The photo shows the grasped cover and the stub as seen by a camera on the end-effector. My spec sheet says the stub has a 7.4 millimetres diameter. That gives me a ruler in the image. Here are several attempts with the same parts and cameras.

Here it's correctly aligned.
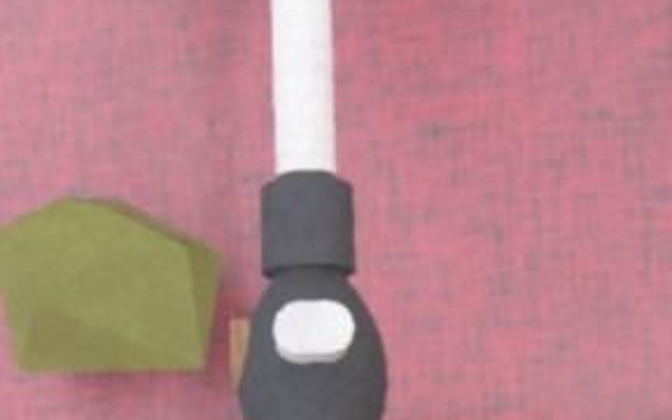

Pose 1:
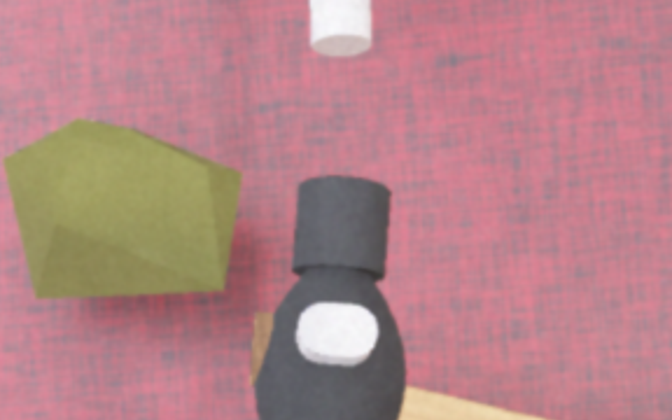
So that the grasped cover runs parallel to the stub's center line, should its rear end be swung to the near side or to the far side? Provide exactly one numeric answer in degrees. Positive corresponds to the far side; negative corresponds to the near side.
0

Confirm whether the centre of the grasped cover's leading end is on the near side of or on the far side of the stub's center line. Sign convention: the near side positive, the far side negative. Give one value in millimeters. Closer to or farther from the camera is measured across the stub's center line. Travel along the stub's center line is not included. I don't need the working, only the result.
-2.0
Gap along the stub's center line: 17.7 mm

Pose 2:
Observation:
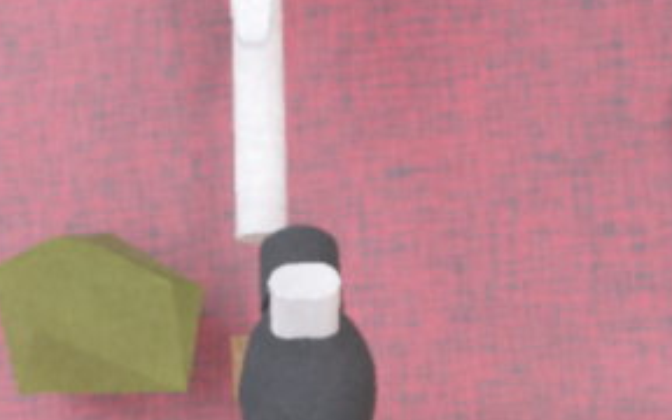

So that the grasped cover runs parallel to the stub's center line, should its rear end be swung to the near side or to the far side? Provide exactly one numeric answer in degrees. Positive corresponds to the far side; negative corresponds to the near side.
30

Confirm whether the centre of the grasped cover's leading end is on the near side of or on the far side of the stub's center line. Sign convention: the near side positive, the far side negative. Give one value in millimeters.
3.0
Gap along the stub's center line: 2.9 mm

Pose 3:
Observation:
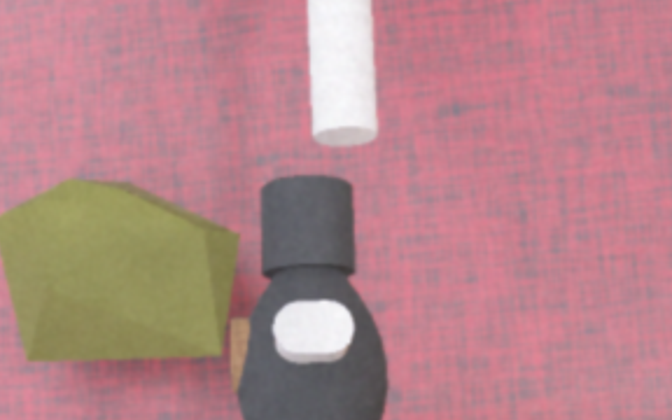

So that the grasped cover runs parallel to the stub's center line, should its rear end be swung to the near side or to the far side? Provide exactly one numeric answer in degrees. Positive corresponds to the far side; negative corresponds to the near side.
0

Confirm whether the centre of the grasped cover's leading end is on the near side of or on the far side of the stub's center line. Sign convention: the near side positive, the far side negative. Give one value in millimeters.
-10.4
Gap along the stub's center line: 3.0 mm
